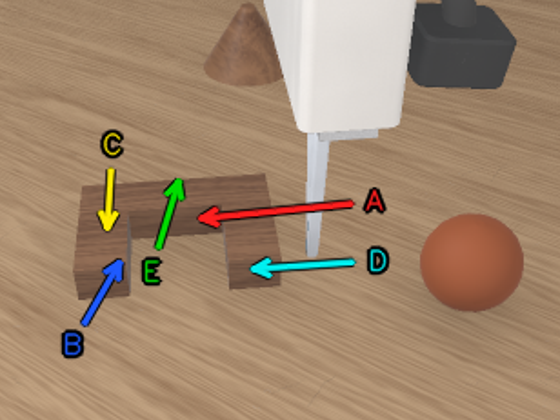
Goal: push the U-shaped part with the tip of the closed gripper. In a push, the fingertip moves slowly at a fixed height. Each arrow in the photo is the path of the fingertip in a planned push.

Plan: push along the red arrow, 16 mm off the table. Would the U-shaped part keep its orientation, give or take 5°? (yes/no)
yes
